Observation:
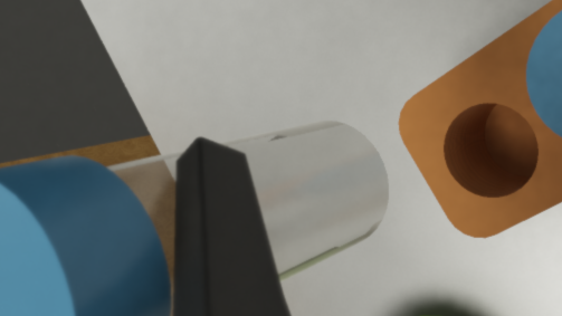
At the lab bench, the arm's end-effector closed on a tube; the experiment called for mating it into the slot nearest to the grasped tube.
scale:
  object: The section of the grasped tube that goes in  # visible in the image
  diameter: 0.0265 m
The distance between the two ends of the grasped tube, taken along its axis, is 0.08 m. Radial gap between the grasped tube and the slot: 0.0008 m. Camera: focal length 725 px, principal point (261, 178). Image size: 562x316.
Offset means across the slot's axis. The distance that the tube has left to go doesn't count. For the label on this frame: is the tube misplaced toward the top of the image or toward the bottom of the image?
Top
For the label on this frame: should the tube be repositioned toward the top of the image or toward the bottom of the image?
Bottom
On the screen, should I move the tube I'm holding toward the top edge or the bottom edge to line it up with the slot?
bottom
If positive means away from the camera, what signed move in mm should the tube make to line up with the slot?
-1.7 mm
